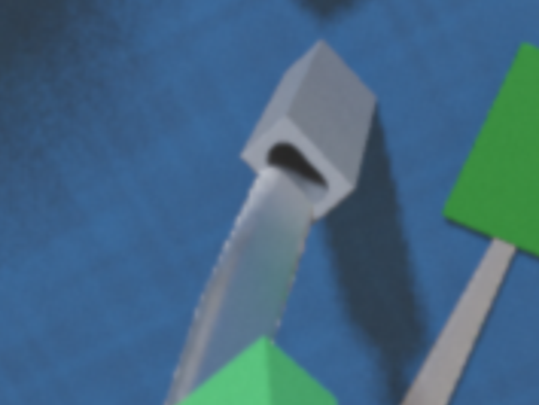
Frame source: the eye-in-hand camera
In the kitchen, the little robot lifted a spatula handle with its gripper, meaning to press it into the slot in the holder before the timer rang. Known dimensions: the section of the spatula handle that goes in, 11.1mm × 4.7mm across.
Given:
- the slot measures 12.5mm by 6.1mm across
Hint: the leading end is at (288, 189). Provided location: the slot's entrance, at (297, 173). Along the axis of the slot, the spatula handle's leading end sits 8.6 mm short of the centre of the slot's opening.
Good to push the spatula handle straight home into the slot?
Yes. It's lined up and straight, so slide it straight in.
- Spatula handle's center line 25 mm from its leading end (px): (269, 239)
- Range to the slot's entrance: 23.4 cm
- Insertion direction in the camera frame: [0.17, -0.36, 0.92]
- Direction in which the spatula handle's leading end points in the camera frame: [0.17, -0.36, 0.92]
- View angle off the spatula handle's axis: 18°
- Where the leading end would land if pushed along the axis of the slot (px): (294, 175)
